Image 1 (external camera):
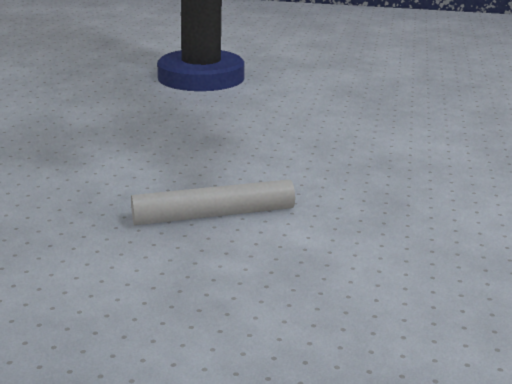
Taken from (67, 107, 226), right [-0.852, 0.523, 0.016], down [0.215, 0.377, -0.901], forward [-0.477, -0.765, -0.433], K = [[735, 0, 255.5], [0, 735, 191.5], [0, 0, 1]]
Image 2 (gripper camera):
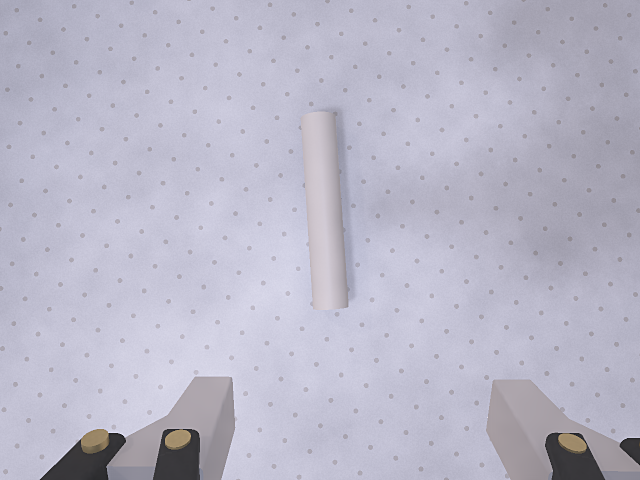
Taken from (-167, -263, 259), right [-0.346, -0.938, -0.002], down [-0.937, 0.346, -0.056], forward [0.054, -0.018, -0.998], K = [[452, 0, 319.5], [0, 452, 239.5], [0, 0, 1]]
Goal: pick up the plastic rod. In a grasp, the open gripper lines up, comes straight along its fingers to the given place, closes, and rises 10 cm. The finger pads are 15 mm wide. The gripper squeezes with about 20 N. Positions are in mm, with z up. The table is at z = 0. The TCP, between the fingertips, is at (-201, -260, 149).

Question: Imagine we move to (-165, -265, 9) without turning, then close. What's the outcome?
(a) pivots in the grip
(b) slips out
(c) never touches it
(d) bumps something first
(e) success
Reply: e
